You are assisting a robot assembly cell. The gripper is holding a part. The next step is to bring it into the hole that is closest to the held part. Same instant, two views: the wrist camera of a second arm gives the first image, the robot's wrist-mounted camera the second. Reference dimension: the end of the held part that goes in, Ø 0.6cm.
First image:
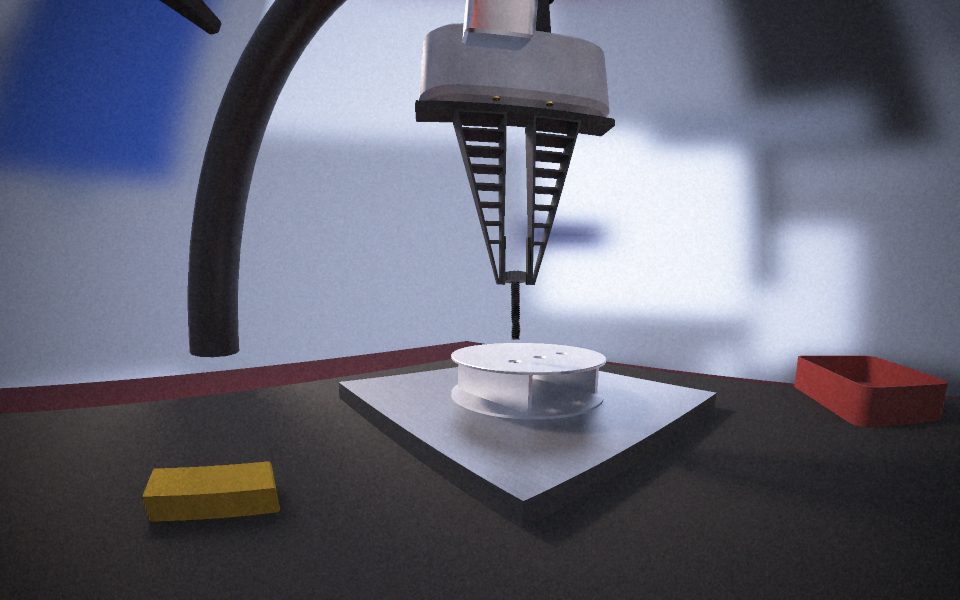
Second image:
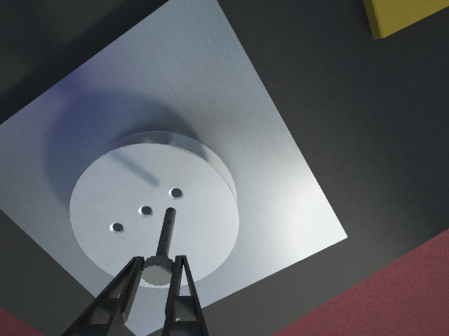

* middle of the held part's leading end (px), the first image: (515, 339)
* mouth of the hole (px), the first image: (514, 361)
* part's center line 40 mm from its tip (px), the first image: (515, 276)
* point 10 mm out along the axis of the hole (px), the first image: (514, 345)
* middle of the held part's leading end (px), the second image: (171, 211)
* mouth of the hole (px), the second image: (176, 193)
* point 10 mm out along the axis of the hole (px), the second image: (174, 201)
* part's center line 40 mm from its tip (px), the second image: (158, 271)
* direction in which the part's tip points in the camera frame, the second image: [-0.02, -0.55, 0.84]
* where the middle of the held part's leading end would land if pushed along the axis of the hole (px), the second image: (174, 199)
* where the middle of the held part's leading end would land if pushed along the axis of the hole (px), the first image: (515, 359)
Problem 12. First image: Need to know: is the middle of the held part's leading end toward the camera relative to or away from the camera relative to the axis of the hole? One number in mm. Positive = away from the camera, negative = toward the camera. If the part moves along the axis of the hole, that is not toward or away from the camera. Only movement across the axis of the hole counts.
+4.4
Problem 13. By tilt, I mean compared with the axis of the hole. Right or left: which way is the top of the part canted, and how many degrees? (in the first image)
Left, 2 degrees
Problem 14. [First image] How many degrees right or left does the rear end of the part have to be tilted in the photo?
2° right.
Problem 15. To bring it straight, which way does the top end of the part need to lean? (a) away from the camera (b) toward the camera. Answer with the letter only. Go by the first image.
b
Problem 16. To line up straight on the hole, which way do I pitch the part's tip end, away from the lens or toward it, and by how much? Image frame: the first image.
Away from the lens, 11°
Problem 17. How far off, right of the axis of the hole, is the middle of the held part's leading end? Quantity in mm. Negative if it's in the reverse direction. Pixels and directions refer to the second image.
-0.1
